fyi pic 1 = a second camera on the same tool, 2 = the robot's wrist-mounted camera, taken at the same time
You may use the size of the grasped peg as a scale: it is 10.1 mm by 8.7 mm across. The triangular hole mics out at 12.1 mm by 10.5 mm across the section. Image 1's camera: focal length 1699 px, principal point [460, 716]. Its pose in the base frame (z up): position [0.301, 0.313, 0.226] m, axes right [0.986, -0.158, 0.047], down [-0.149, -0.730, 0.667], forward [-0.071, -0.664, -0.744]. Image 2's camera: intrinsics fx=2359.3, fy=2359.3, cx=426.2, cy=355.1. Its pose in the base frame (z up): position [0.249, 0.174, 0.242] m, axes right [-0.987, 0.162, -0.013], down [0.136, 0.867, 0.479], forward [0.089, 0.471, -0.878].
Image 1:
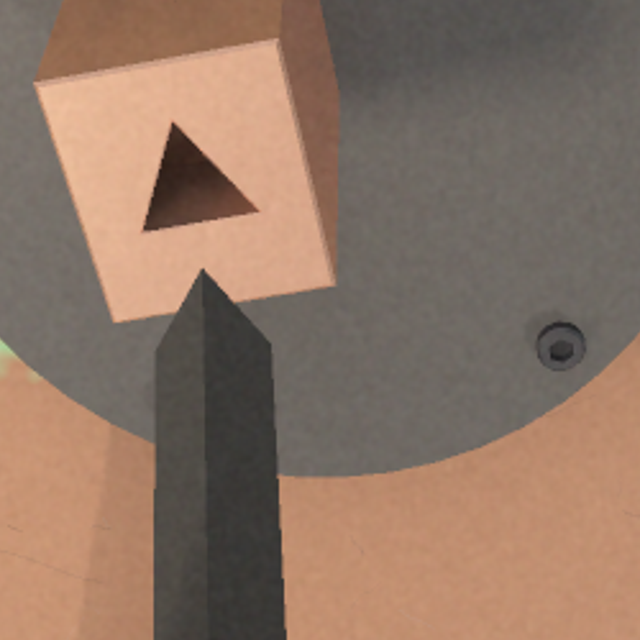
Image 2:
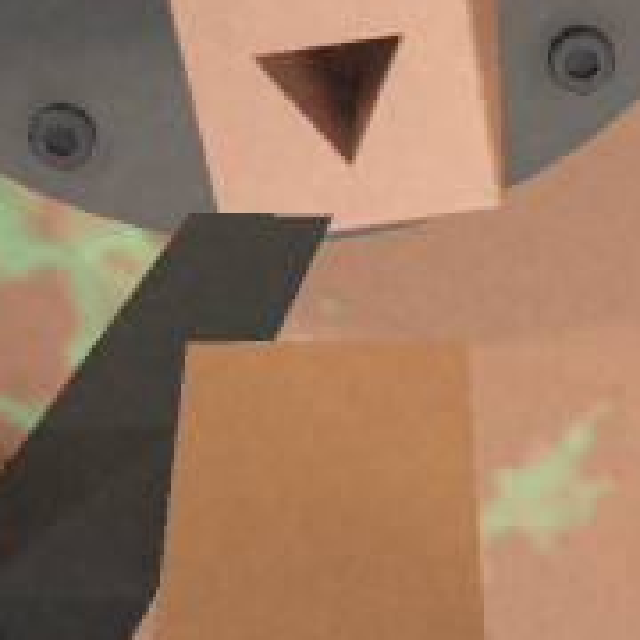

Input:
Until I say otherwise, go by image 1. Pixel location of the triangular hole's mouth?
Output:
[191, 190]
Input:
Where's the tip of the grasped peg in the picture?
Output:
[209, 321]
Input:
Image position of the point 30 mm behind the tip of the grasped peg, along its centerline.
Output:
[215, 588]
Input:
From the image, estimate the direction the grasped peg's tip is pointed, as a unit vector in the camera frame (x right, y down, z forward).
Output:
[-0.10, -0.81, 0.58]
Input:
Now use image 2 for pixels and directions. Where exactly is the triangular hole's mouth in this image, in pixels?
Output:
[334, 87]
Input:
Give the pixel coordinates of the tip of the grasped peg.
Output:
[262, 254]
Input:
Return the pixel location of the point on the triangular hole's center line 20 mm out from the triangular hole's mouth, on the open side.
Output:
[321, 191]
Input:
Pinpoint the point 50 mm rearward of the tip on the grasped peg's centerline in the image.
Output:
[127, 498]
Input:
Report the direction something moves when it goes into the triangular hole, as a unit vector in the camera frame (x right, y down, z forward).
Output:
[0.01, -0.48, 0.88]
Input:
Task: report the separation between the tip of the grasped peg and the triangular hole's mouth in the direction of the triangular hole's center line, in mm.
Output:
28.2 mm
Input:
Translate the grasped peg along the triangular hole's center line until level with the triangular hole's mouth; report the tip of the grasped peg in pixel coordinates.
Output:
[288, 99]
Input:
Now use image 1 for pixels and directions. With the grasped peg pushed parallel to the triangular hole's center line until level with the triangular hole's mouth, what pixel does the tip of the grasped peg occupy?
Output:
[228, 179]
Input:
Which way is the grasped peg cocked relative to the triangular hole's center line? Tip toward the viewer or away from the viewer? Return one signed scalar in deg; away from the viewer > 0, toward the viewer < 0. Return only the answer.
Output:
-11
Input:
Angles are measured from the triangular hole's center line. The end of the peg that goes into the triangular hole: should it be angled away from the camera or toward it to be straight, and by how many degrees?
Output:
Away from the camera, 11°
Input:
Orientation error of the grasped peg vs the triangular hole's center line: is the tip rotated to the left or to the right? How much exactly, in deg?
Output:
left, 6°
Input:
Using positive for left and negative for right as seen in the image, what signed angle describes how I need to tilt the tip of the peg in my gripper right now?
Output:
-6°
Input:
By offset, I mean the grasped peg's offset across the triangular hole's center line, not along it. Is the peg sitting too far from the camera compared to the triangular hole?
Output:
No
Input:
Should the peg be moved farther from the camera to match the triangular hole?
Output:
Yes
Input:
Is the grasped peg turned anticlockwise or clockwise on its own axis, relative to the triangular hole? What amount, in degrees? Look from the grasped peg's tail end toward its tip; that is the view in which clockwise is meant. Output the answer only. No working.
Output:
clockwise, 9°
